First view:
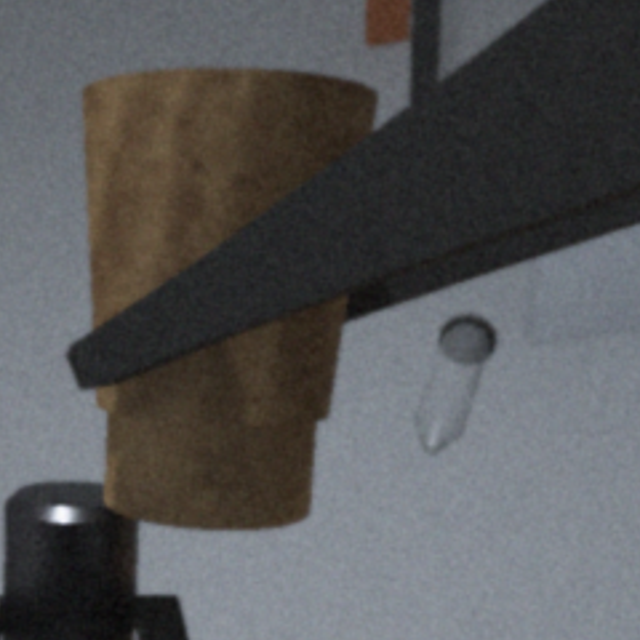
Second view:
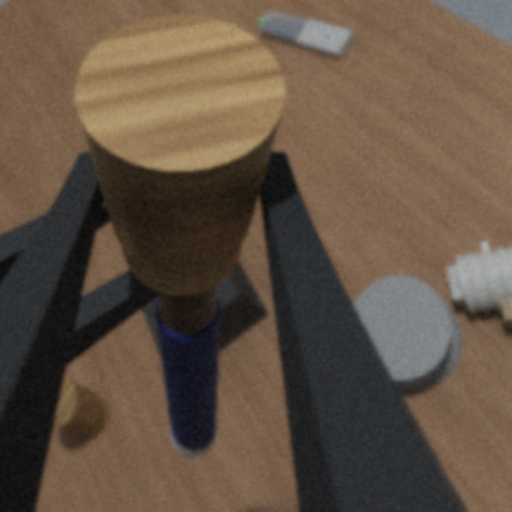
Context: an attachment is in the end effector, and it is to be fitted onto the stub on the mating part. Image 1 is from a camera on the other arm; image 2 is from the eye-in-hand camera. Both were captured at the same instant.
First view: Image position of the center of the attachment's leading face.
[206, 506]

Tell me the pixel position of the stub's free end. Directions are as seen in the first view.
[72, 493]

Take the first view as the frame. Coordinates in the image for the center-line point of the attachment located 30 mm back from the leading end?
[222, 192]

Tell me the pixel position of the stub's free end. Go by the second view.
[180, 167]

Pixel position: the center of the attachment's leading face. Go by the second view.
[181, 239]

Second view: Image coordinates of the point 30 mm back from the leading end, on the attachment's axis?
[180, 126]

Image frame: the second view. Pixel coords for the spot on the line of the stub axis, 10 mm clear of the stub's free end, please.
[179, 133]

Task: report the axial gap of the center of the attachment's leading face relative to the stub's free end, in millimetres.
1.0 mm

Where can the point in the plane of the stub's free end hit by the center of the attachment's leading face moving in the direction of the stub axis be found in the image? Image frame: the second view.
[182, 242]

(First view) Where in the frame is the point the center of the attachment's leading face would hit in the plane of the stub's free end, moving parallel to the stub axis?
[205, 516]

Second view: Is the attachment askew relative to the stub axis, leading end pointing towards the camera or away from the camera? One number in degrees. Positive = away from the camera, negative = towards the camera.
-1

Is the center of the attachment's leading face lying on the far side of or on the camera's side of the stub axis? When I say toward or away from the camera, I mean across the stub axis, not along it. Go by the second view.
camera's side

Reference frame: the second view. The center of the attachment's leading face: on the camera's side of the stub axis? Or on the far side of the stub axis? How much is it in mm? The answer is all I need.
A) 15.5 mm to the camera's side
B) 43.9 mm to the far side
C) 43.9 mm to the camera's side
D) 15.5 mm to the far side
A
